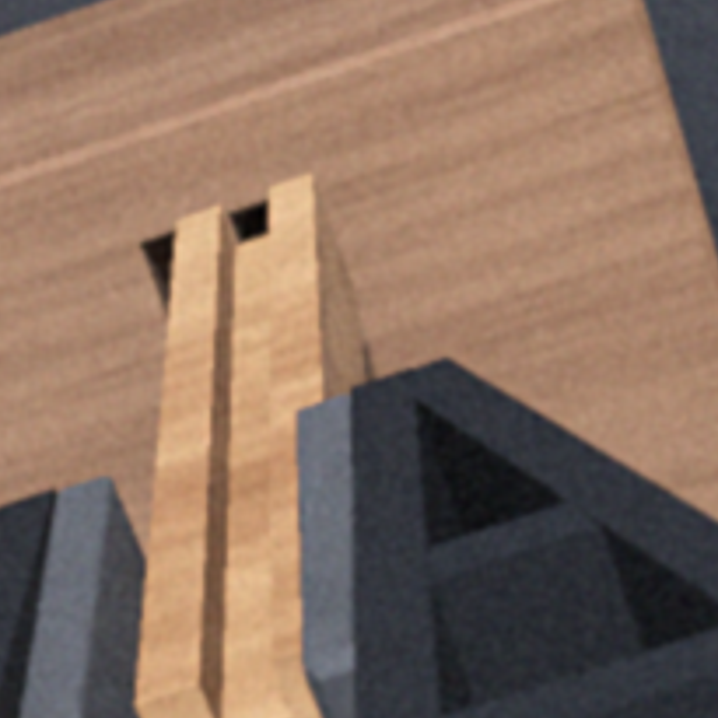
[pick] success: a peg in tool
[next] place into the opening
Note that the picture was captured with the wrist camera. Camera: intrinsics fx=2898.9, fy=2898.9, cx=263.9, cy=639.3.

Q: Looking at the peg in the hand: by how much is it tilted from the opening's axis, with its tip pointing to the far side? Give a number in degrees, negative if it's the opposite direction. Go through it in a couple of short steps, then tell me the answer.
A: If it were straight, the peg would be seen about 18° from end-on
It's seen about 18° from end-on
Its rear end leans 18 - 18 = 0°
=> 0
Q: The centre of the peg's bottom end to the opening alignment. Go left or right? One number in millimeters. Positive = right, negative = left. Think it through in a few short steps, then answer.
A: Tip at (268, 261), opening at (238, 288)
Gap along the axis ≈ 4.3 mm
Pushed straight in, it lands at (268, 235)
Its miss has a component of 29.3 px right
Scale that way ≈ 18.41 px/mm
Offset = 29.3 / 18.41 = 1.6 mm
=> -1.6
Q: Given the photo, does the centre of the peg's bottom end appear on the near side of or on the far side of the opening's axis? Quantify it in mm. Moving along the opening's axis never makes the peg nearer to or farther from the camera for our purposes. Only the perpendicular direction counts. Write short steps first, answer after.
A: Tip at (268, 261), opening at (238, 288)
Gap along the axis ≈ 4.3 mm
Pushed straight in, it lands at (268, 235)
Its miss has a component of 53.6 px to the near side
Scale that way ≈ 17.63 px/mm
Offset = 53.6 / 17.63 = 3.0 mm
=> Near side, 3.0 mm
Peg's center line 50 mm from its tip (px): (270, 690)
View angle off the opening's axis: 19 degrees
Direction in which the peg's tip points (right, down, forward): [0.00, -0.44, 0.90]
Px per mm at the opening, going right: 18.3
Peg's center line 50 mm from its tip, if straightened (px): (269, 687)
